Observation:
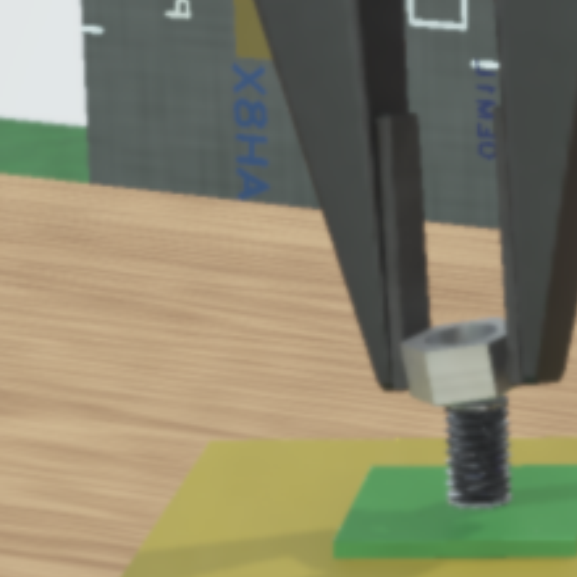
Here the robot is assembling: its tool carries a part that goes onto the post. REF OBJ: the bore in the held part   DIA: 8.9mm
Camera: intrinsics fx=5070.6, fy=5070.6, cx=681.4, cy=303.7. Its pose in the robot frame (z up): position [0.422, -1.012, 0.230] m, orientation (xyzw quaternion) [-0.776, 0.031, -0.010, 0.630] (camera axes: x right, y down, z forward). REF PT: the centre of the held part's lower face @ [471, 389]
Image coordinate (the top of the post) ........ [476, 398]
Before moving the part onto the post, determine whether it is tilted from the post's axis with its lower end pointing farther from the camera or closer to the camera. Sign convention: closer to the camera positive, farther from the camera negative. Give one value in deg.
-1.5

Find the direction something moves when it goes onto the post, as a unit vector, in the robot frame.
[0.00, 0.00, -1.00]

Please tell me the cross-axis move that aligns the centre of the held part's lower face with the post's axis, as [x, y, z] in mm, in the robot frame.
[0.6, -0.2, 0.0]

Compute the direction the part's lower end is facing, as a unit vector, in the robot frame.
[0.14, 0.02, -0.99]

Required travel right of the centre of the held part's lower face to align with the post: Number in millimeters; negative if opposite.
0.6

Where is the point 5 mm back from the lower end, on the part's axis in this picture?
[463, 349]

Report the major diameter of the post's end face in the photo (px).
64

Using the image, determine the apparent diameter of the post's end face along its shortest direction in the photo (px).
14

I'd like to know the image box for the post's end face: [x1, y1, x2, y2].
[444, 391, 508, 405]

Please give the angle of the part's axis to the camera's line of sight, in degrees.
75.8

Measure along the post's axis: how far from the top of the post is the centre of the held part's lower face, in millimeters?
1.1 mm

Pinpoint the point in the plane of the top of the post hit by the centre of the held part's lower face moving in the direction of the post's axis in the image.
[471, 398]

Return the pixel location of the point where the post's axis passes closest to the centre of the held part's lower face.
[476, 389]

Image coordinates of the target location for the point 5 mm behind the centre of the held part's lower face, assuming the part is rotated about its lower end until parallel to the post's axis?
[469, 348]
